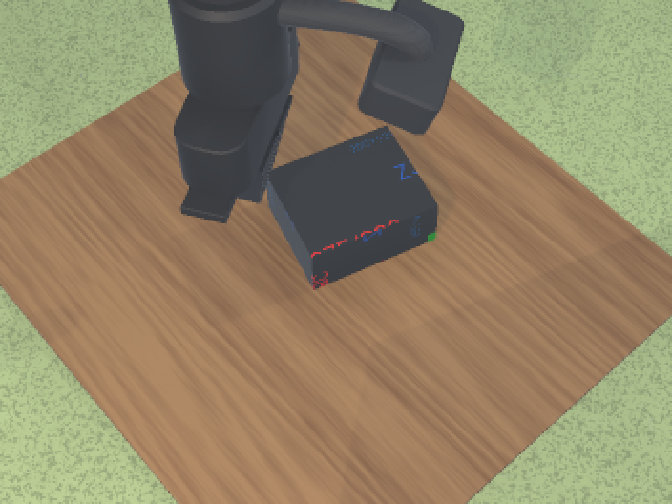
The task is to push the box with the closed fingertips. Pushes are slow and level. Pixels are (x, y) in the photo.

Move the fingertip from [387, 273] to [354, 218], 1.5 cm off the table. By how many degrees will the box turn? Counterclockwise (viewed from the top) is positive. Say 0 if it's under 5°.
0
